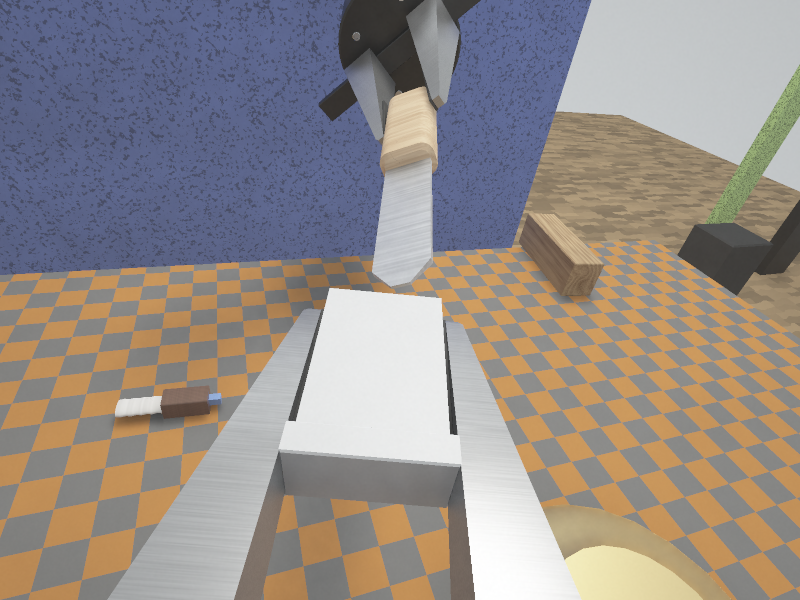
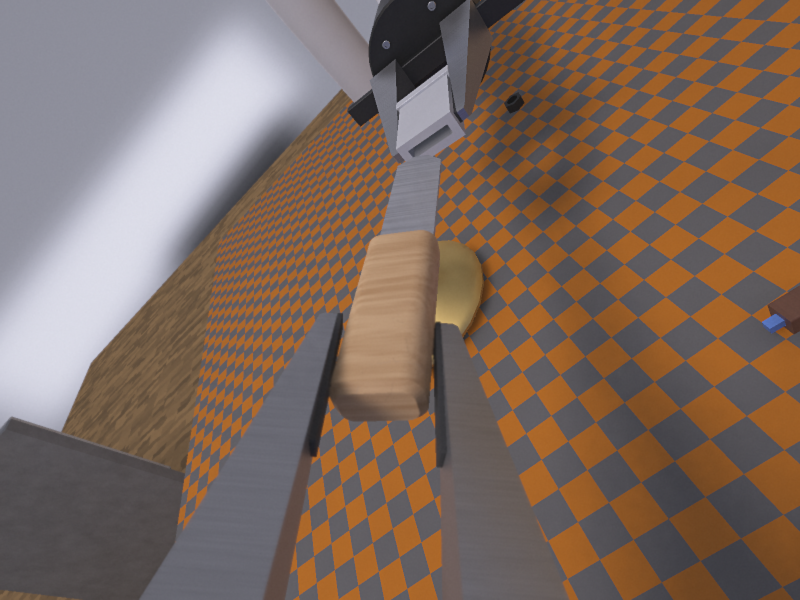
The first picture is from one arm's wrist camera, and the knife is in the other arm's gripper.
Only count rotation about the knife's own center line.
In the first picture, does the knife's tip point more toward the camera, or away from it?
toward
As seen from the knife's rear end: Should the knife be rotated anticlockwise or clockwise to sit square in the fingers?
clockwise
